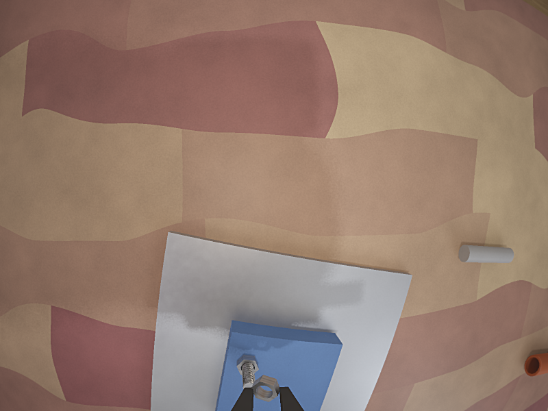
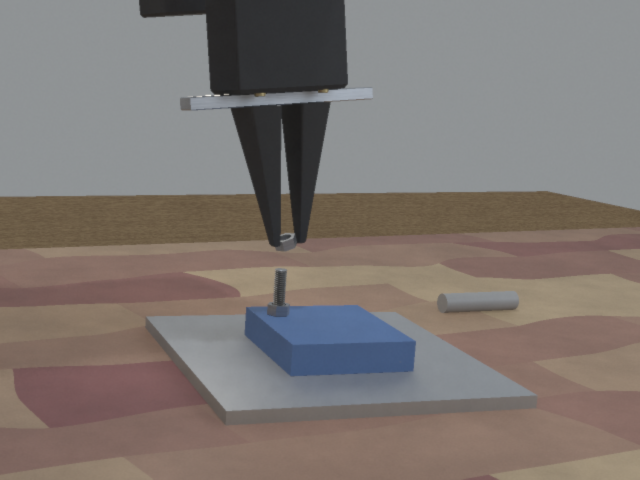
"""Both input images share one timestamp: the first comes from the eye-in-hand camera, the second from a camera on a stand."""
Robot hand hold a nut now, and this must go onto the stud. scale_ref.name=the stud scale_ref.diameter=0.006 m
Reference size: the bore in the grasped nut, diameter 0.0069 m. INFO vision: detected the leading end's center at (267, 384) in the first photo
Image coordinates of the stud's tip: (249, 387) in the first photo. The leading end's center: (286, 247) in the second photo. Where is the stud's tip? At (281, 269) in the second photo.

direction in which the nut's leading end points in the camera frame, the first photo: [0.24, -0.08, 0.97]
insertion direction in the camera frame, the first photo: [-0.12, -0.06, 0.99]
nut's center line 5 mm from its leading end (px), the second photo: (284, 237)
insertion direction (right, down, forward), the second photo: [-0.07, 0.98, 0.17]
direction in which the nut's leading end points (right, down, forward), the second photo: [0.22, 0.90, 0.37]
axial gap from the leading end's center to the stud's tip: 8.8 mm
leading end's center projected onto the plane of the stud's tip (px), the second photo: (285, 265)
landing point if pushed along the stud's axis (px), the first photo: (265, 373)
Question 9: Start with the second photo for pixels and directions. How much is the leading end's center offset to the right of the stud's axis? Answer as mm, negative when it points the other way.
2.0
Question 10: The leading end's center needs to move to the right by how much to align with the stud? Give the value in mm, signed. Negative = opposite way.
-2.0
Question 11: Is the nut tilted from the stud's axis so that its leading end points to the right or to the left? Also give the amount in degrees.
17.2° right
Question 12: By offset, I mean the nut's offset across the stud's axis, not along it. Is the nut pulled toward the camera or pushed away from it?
pushed
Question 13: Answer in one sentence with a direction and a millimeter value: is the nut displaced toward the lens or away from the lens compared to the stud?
It is displaced 10.6 mm away from the lens.
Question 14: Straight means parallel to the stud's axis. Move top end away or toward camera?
away
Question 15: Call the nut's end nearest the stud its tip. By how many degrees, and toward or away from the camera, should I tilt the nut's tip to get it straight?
12.4 degrees, toward the camera.
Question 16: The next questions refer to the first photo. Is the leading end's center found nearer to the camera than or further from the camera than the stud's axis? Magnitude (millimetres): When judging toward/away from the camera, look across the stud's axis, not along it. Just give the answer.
7.4 mm nearer
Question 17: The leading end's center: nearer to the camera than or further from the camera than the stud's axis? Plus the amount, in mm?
7.4 mm nearer
